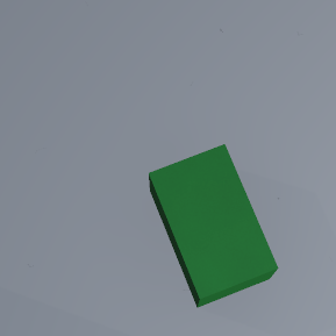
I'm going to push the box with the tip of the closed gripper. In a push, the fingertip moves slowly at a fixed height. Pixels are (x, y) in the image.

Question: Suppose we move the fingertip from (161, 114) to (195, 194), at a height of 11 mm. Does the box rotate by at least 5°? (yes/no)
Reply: no
